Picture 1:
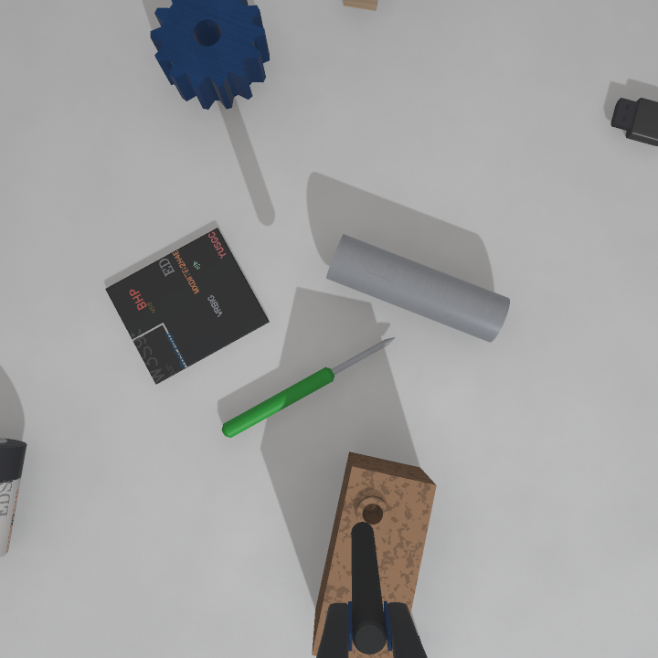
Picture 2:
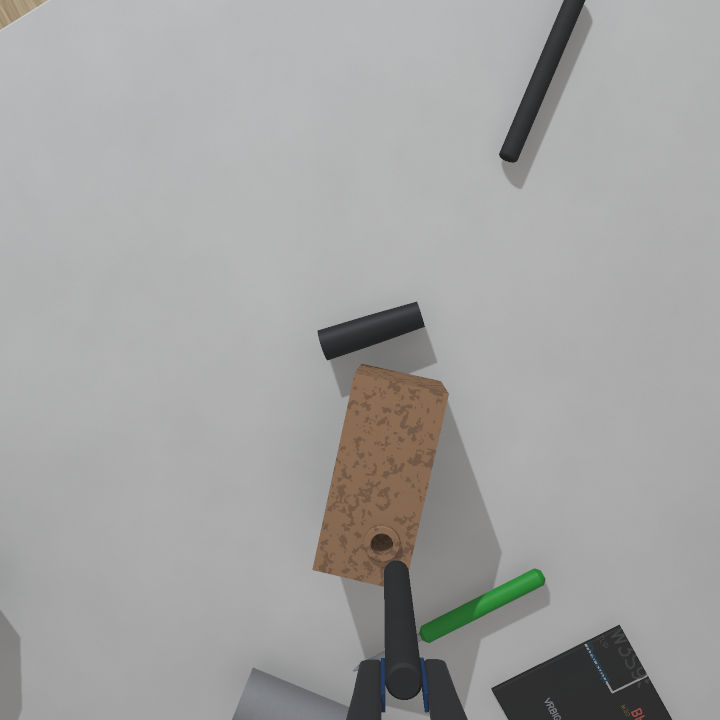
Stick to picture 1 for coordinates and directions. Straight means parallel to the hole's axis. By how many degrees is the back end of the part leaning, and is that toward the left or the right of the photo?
1.5°, toward the left.

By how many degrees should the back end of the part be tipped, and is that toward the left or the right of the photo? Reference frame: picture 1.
1.5°, toward the right.

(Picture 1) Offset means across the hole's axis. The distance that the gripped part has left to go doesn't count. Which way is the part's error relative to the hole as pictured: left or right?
Left

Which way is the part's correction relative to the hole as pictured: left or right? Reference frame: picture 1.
Right

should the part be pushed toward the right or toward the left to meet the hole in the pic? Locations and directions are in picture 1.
toward the right

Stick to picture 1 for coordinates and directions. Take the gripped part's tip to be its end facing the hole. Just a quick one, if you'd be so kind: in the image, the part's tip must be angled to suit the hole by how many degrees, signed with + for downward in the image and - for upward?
+4.2°

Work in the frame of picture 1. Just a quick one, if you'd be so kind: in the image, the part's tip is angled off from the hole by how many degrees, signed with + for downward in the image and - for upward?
-4.2°
